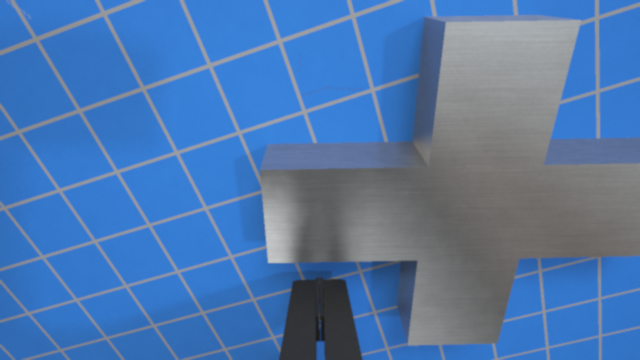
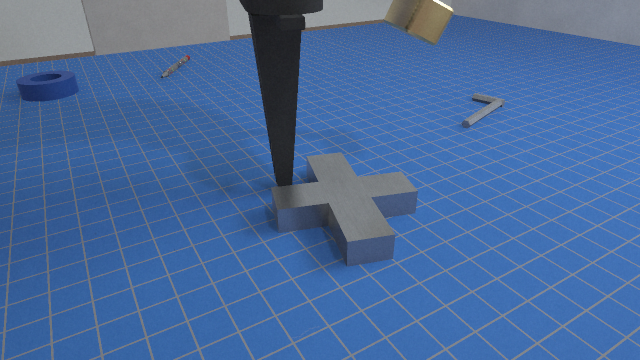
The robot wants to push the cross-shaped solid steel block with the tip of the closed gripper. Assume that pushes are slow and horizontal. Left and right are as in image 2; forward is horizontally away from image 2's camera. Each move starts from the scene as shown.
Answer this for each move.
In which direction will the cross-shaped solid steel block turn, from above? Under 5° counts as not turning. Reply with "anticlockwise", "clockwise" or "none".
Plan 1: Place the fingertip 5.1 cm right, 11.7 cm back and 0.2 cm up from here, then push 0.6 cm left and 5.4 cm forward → none
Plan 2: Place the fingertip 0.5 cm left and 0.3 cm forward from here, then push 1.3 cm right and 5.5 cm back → anticlockwise
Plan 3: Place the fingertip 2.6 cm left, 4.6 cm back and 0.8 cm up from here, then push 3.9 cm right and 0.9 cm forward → none
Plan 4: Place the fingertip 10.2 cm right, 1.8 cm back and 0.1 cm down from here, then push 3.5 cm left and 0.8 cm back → none
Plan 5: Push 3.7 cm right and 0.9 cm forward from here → clockwise
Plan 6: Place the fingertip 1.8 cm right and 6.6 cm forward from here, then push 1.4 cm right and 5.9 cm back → none
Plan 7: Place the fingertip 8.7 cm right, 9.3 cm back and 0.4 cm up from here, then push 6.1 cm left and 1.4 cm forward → clockwise
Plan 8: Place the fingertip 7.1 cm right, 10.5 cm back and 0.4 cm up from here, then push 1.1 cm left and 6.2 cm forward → anticlockwise
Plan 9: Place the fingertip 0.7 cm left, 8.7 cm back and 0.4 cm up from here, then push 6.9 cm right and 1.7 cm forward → anticlockwise
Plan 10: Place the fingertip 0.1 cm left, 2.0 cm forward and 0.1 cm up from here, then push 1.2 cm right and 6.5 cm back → anticlockwise
